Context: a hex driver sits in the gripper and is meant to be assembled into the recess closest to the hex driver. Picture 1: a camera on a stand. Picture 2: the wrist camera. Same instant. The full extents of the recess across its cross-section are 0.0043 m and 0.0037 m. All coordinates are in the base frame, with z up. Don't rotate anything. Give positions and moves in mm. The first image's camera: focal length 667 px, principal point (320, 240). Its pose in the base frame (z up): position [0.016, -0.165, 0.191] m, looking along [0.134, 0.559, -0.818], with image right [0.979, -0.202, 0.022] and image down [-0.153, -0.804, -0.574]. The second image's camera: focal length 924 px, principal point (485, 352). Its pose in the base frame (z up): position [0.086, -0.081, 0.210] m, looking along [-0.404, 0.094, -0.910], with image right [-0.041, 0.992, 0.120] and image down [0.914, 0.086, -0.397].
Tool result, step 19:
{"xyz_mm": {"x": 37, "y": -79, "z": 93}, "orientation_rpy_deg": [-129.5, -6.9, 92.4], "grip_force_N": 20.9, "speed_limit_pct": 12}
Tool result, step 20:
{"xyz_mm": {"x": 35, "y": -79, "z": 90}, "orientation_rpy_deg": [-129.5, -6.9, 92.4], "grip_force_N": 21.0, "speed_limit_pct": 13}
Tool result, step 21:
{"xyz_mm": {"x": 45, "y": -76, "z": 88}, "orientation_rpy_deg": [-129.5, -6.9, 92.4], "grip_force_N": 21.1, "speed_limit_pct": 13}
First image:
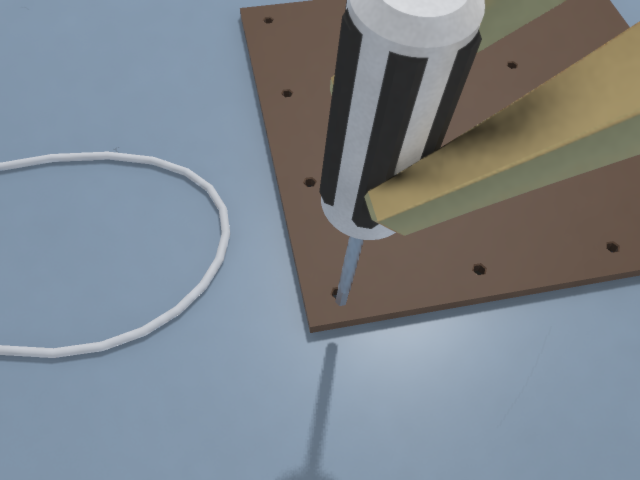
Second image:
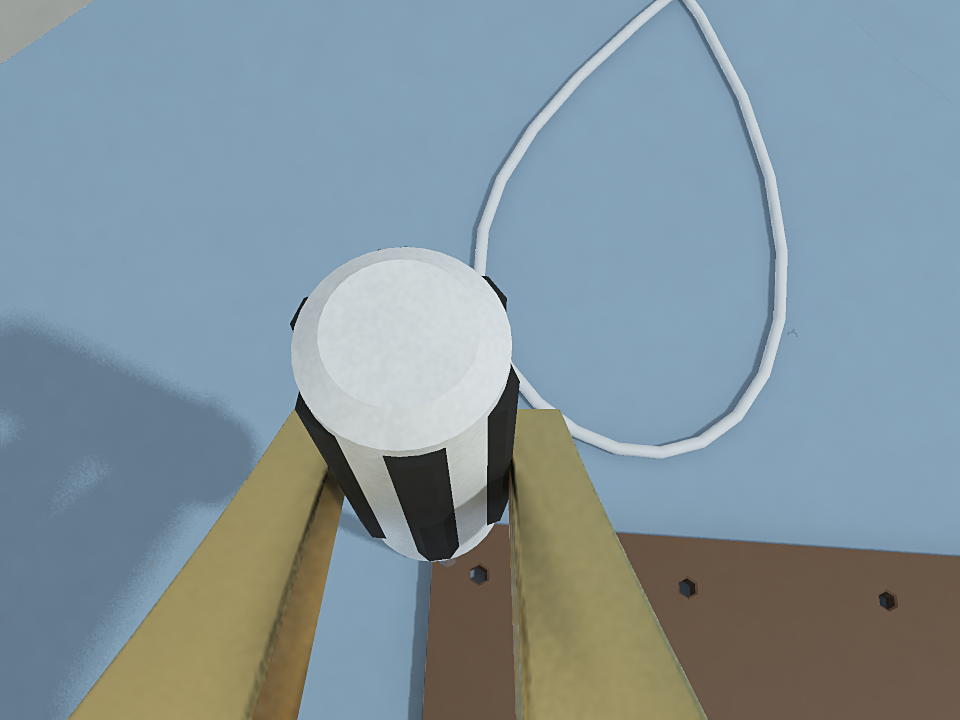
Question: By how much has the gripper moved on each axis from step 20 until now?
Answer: {"x": 10, "y": 3, "z": -2}

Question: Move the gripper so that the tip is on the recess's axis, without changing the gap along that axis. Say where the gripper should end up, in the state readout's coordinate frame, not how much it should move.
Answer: {"x": 46, "y": -68, "z": 88}
